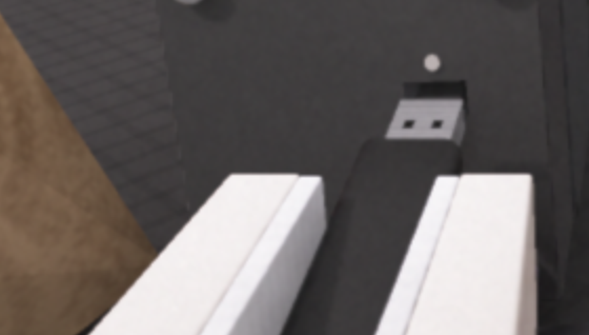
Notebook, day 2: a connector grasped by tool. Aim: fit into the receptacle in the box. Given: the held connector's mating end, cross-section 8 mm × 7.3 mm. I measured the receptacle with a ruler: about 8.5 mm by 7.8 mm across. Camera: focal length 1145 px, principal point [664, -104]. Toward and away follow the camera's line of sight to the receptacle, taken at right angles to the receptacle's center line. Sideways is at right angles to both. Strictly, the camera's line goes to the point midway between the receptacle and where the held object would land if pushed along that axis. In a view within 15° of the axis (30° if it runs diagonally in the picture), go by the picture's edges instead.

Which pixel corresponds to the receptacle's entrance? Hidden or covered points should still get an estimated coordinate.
[437, 108]
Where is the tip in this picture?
[434, 123]
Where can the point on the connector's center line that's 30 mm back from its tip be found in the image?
[379, 282]
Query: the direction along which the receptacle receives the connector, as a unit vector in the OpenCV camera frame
[0.00, -0.25, 0.97]
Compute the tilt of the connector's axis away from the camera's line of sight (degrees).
35.4 degrees
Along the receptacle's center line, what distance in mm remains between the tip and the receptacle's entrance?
5.6 mm
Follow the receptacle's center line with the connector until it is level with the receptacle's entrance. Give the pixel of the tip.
[442, 104]
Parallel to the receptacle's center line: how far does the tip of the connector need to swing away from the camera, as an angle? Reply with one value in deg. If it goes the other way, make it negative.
7.3
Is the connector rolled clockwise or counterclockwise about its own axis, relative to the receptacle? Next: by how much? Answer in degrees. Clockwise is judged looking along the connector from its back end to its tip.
clockwise, 2.3 degrees
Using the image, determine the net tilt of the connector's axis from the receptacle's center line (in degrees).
7.8 degrees
